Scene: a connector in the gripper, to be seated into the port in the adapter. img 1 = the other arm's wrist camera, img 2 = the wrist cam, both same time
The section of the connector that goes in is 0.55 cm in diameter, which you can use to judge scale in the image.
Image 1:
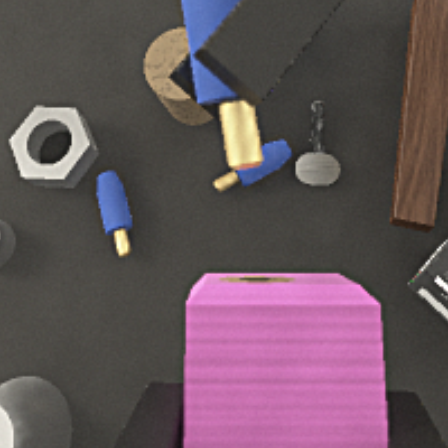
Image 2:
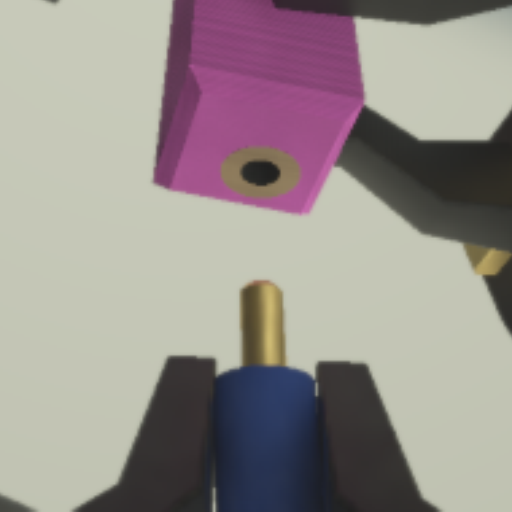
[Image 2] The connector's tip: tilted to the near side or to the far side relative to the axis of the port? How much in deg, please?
near side, 10°

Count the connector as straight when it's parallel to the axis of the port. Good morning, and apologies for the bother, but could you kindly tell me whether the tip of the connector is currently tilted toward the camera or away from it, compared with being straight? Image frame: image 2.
Toward

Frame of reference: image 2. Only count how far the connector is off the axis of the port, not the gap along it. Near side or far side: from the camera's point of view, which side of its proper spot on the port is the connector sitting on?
Far side

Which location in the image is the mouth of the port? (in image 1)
(257, 279)

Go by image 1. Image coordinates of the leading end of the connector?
(246, 168)

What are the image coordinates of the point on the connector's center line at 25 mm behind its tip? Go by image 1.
(220, 11)

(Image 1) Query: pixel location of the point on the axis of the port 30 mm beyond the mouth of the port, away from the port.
(254, 80)

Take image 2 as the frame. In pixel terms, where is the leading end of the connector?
(260, 285)

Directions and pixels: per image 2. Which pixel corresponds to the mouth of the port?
(260, 172)

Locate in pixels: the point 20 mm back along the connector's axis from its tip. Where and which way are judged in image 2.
(268, 471)

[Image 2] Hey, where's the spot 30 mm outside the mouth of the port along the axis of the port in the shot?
(262, 393)

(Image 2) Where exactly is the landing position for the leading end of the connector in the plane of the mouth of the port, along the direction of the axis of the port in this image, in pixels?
(260, 179)

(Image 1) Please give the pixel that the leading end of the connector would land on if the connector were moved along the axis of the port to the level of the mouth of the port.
(247, 279)

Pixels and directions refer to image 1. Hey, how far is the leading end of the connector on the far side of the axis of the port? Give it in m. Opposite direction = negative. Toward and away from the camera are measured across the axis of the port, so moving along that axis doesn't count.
-0.0004
